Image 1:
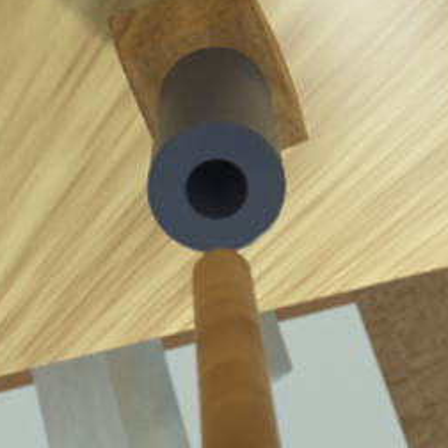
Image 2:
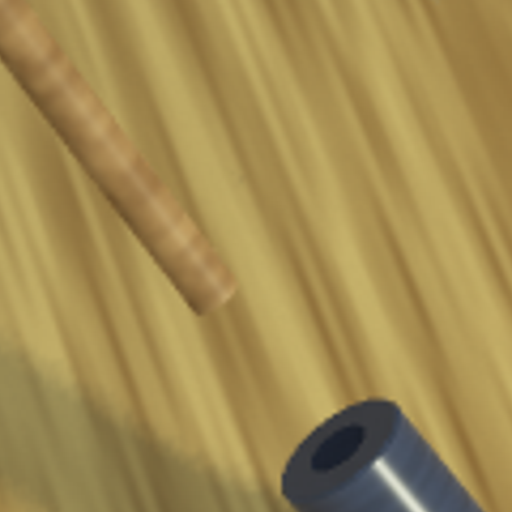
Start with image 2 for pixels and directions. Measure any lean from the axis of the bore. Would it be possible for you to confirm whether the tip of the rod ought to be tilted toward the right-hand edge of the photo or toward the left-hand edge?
It ought to be tilted toward the right-hand edge.
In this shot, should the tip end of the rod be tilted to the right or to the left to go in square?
It should be tilted to the right.
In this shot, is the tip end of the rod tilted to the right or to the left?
It's tilted to the left.
